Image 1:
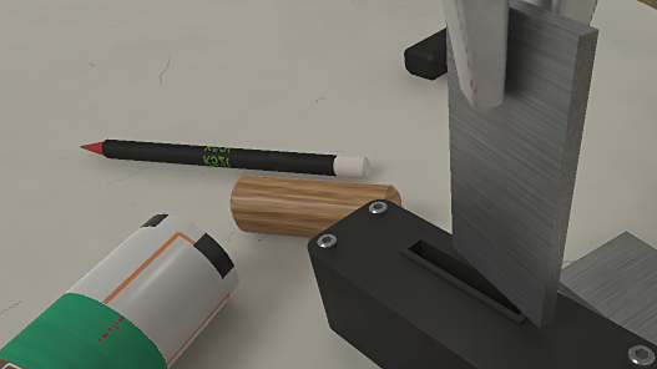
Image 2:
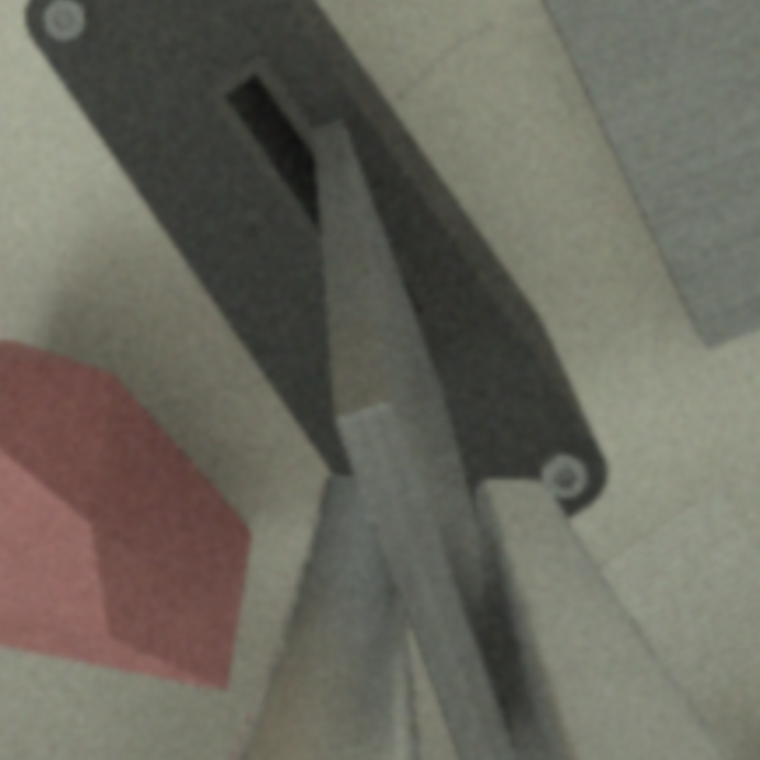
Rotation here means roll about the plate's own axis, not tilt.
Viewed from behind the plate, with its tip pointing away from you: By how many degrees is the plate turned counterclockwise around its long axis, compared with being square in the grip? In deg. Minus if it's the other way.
18
